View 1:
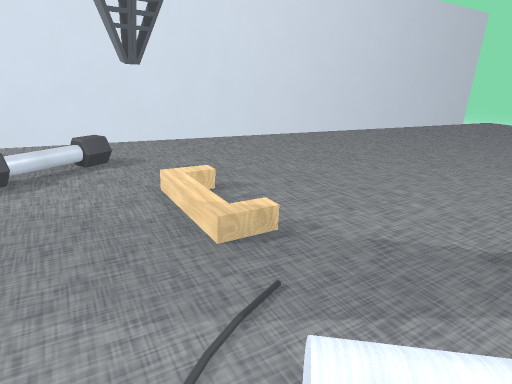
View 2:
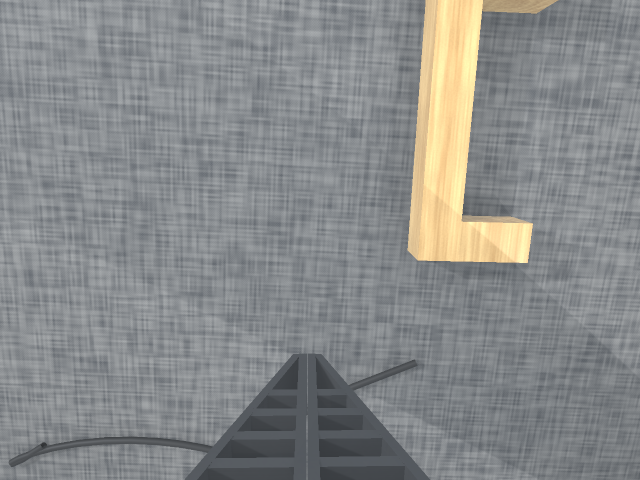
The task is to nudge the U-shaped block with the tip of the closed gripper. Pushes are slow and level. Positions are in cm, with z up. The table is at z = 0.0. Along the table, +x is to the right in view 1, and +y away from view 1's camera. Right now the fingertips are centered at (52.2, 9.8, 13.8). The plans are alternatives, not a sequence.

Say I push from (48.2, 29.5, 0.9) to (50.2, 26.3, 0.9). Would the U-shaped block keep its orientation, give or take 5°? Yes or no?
Yes

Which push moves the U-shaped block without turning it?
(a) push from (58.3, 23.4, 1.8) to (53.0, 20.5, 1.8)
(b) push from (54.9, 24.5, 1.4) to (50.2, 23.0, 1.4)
(a)
